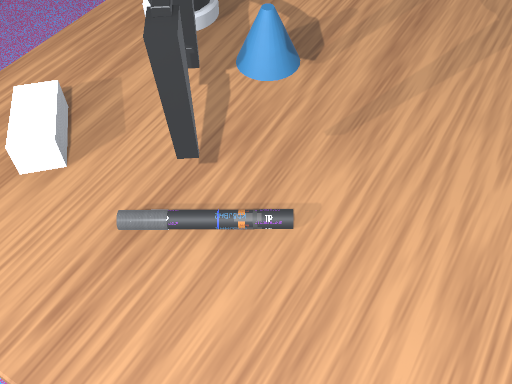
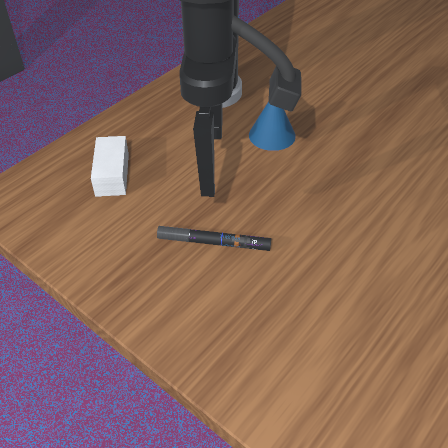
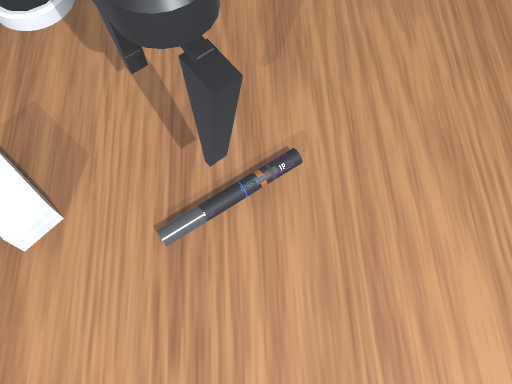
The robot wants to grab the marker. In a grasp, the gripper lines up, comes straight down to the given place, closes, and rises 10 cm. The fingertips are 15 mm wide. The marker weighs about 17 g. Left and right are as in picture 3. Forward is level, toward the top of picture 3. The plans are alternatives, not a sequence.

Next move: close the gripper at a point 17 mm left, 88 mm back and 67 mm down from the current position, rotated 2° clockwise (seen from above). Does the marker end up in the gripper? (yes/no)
yes

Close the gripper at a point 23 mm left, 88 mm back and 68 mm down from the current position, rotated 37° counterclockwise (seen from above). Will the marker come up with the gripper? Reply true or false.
false

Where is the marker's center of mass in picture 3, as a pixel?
[231, 195]

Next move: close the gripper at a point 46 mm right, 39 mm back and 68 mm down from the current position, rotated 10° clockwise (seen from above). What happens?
It's held firmly, and lifts cleanly.

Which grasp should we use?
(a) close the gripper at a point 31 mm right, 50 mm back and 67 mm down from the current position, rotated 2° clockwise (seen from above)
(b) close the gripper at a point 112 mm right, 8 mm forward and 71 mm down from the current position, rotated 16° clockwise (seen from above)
(a)

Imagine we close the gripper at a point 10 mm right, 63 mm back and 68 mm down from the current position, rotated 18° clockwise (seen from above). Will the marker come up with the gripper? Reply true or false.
true

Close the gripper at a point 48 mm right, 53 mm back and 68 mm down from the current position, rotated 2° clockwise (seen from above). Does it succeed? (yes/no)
yes

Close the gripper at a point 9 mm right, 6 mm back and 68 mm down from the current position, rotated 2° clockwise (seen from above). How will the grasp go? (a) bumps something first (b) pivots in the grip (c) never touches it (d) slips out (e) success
a

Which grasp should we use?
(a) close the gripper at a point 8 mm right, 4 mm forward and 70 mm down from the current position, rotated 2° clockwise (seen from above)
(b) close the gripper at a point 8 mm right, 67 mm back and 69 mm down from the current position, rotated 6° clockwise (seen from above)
(b)
